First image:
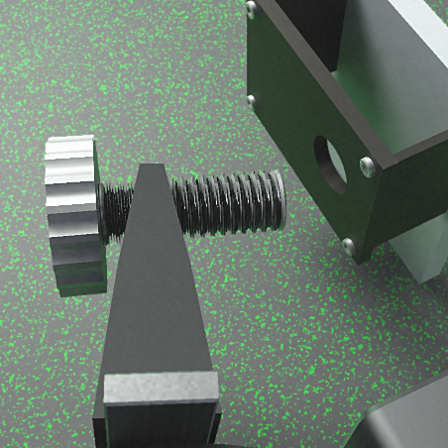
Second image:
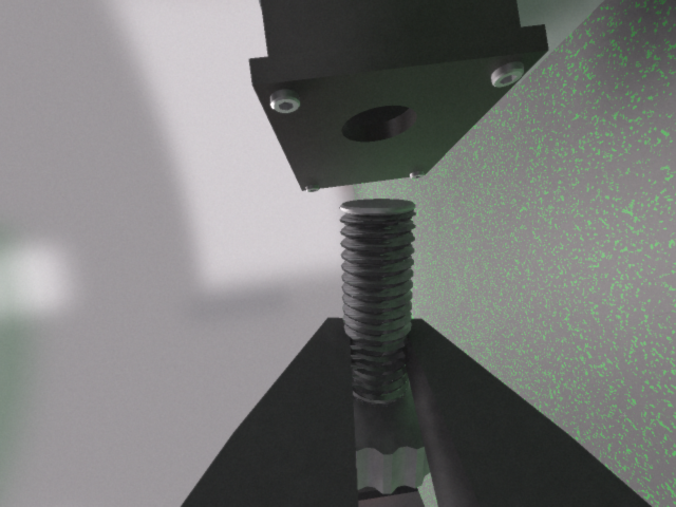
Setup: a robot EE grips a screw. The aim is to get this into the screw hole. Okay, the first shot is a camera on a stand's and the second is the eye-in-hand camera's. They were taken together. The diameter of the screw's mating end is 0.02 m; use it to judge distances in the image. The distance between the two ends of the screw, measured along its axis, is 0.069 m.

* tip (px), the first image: (280, 199)
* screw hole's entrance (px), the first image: (329, 164)
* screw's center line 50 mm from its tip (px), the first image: (119, 212)
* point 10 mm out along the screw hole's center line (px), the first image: (303, 176)
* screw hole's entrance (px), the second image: (378, 125)
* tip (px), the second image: (377, 202)
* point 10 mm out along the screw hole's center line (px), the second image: (383, 160)
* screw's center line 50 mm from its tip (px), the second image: (376, 367)
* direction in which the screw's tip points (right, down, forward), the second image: [-0.03, -0.95, -0.30]
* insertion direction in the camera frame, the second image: [-0.14, -0.99, 0.02]
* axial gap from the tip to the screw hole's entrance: 23 mm
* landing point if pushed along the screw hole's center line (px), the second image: (365, 115)
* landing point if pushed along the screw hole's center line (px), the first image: (342, 172)

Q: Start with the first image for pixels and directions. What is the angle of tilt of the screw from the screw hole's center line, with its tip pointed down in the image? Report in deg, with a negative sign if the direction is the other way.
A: +19

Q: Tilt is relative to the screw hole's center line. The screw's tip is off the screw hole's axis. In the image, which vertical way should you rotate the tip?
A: Up

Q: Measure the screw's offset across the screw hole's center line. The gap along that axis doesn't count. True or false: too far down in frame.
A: True

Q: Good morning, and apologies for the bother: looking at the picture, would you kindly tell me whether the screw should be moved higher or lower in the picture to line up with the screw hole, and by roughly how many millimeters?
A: Higher, by 4 mm

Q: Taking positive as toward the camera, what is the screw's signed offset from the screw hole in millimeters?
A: +7 mm

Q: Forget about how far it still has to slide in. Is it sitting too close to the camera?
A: Yes

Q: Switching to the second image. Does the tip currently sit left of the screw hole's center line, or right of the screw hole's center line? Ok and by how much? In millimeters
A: left, 3 mm

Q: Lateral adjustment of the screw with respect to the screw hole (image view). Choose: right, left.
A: Right
